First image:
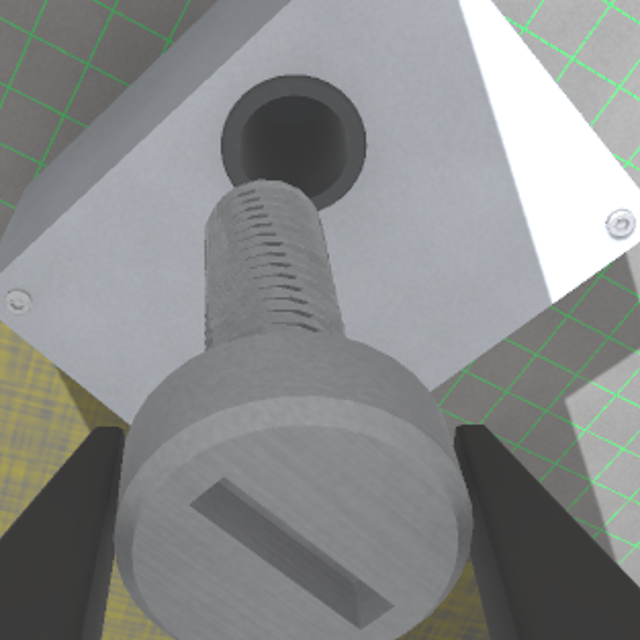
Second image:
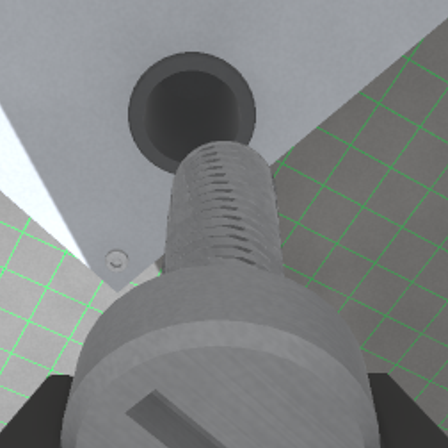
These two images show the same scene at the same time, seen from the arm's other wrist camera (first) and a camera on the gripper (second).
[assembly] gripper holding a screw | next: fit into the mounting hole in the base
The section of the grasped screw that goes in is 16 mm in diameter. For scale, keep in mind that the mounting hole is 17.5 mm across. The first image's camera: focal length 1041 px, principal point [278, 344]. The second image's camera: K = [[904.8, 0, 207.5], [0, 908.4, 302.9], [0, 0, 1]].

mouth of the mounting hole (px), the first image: [293, 149]
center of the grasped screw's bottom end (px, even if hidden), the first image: [264, 232]
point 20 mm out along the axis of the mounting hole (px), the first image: [298, 202]
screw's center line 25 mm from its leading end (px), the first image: [273, 329]
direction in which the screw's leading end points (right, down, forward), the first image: [-0.05, -0.53, 0.85]
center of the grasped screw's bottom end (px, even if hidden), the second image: [224, 187]
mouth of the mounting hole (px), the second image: [192, 118]
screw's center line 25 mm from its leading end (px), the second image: [222, 269]
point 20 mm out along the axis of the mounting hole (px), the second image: [192, 162]
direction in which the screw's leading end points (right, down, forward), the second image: [0.02, -0.53, 0.85]
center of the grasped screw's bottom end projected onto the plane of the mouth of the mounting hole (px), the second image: [218, 118]
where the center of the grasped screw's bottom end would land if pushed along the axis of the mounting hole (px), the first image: [263, 150]

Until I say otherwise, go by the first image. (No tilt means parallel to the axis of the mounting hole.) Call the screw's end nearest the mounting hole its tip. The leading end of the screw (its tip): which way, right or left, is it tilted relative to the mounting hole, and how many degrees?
Left, 2°

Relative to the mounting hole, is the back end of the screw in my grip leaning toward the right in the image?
Yes

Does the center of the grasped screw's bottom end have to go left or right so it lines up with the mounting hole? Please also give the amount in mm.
4.8 mm right
